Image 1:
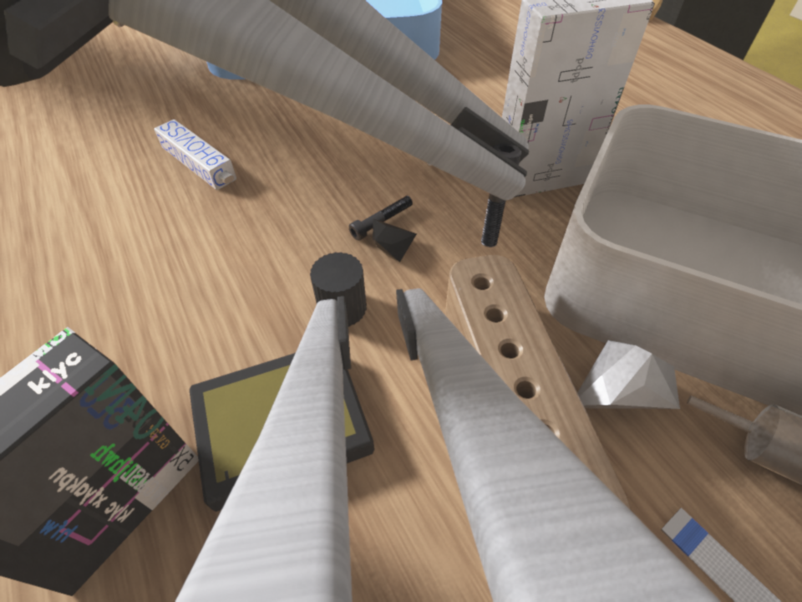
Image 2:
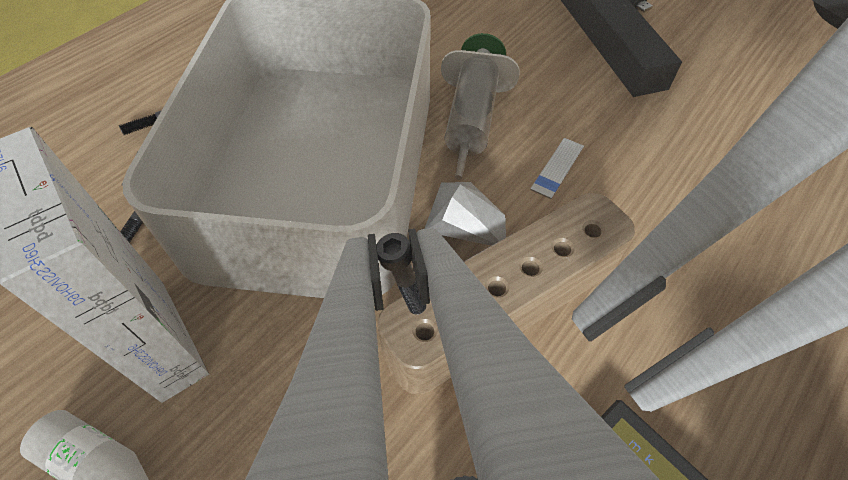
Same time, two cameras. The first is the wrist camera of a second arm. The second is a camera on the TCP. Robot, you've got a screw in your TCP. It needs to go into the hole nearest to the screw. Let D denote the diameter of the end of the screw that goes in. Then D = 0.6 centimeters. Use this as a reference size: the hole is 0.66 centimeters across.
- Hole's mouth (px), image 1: (482,281)
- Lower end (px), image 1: (489,242)
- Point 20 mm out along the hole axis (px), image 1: (489,245)
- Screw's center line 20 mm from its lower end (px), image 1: (498,193)
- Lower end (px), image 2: (417,306)
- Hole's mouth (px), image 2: (424,330)
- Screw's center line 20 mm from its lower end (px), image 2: (404,275)
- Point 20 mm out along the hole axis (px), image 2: (424,303)
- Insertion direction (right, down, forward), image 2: [0.00, 0.56, 0.83]
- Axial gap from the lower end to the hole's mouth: 19 mm
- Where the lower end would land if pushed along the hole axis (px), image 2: (418,331)
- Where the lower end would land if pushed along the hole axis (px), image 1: (482,277)
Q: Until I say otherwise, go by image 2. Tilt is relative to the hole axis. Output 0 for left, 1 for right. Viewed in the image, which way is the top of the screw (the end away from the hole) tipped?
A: 0
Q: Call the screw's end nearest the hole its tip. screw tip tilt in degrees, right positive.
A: 10
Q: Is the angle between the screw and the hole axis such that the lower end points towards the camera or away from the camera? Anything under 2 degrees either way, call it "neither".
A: neither
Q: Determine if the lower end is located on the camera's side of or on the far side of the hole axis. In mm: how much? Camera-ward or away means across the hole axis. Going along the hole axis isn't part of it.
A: 0 mm
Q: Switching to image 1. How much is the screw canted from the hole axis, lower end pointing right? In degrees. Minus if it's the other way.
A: 0
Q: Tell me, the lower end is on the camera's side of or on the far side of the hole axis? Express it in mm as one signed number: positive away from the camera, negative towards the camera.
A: 2
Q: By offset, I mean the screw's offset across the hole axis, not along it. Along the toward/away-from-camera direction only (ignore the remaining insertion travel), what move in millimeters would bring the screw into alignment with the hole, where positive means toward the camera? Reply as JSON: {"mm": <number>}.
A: {"mm": 2}
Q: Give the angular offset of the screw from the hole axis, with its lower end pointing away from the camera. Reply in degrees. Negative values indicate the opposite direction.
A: -10
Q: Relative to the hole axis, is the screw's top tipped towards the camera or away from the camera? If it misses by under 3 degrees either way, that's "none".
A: Away
